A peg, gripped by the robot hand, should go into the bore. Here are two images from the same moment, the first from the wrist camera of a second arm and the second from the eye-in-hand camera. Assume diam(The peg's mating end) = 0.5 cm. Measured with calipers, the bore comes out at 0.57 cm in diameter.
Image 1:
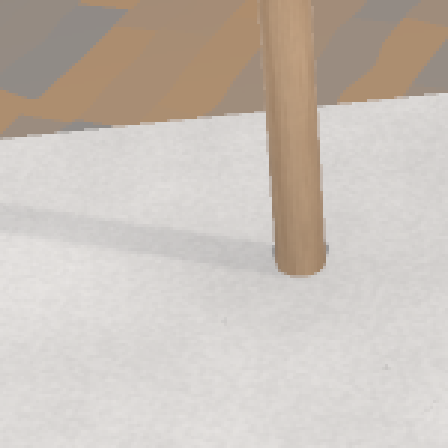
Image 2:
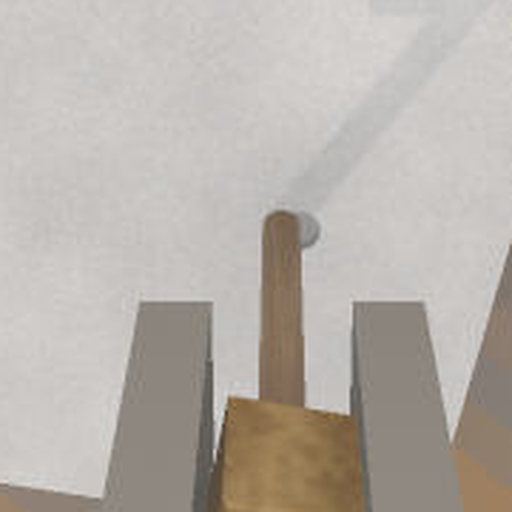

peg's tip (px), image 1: [300, 261]
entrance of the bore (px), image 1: [300, 249]
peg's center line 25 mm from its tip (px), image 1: [286, 37]
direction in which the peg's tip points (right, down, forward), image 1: [0.06, 0.91, 0.41]
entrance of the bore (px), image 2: [298, 231]
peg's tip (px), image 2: [281, 227]
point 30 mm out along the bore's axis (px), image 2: [301, 355]
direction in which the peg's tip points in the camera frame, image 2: [0.00, -0.41, 0.91]
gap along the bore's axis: 0.2 mm
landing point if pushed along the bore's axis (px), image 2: [281, 226]
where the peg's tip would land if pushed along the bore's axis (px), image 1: [300, 263]

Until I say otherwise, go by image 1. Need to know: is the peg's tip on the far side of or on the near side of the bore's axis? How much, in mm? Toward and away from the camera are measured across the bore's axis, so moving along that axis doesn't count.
near side, 2.3 mm

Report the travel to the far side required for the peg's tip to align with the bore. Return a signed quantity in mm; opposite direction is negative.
2.3
